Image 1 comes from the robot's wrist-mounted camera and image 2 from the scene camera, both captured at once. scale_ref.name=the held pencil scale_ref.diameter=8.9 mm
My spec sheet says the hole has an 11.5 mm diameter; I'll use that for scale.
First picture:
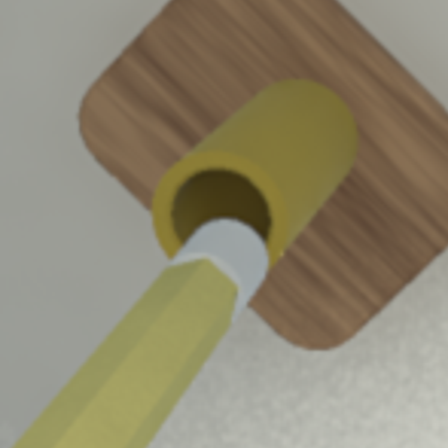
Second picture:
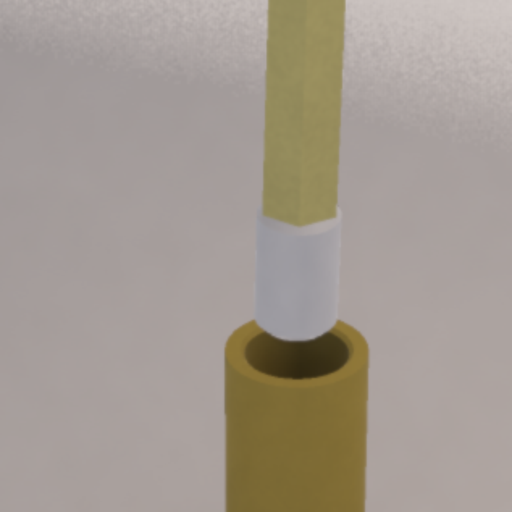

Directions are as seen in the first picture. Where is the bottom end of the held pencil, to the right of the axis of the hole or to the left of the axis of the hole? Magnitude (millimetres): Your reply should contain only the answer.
Right, 2.4 mm
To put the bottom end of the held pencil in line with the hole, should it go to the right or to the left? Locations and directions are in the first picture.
Left
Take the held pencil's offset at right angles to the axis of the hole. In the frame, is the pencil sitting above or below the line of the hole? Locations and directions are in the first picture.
Below
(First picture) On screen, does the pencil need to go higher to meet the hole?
Yes
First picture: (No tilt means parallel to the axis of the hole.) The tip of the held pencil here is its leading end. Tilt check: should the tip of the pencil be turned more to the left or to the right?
right
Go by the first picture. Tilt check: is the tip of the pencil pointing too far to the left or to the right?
left
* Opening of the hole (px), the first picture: [219, 219]
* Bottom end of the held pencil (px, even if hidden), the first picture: [229, 256]
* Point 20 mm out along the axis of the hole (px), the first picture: [169, 270]
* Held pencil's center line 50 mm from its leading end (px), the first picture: [102, 421]
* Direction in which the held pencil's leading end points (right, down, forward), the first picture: [0.05, -0.35, 0.94]
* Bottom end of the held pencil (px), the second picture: [295, 323]
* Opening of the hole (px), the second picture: [296, 349]
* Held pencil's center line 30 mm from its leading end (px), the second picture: [303, 75]
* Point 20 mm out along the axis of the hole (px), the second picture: [298, 187]
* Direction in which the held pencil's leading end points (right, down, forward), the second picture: [-0.04, 0.83, 0.55]
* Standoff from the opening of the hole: 5.4 mm
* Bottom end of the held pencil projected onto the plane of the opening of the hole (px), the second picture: [294, 366]
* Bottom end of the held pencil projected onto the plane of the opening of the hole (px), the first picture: [241, 242]
